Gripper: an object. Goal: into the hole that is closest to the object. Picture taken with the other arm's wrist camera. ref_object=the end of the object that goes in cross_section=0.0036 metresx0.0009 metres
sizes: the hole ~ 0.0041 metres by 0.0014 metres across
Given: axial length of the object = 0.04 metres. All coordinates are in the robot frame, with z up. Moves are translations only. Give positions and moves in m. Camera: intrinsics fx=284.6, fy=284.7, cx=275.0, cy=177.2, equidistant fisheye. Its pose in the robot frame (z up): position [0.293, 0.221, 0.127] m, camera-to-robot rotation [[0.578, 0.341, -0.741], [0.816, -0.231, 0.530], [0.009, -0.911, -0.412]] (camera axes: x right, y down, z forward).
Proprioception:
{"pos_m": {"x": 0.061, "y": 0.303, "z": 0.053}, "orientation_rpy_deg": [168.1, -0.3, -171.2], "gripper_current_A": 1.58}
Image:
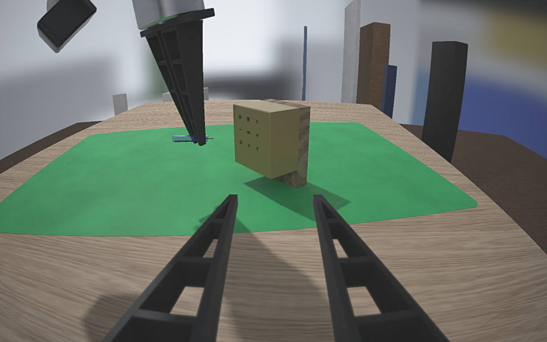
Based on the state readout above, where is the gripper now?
{"x": 0.061, "y": 0.303, "z": 0.053}
